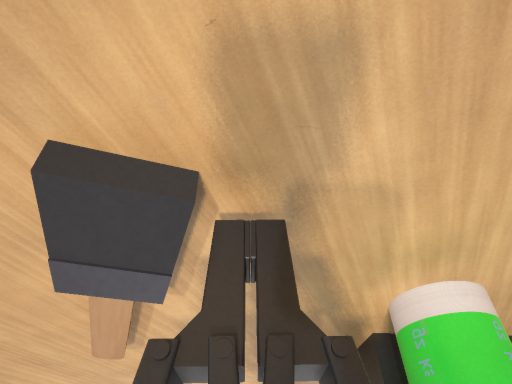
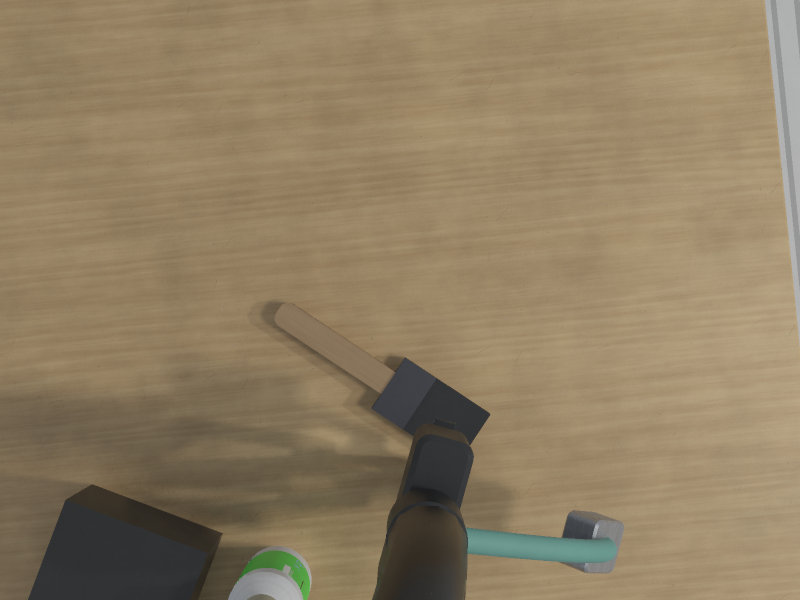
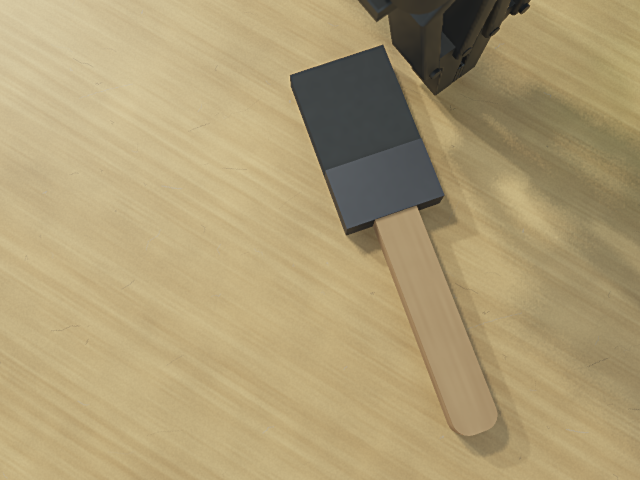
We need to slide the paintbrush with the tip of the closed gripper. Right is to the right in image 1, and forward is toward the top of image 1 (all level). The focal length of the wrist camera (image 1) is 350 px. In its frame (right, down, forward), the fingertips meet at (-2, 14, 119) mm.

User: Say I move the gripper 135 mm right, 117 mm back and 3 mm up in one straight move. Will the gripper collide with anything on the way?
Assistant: Yes.
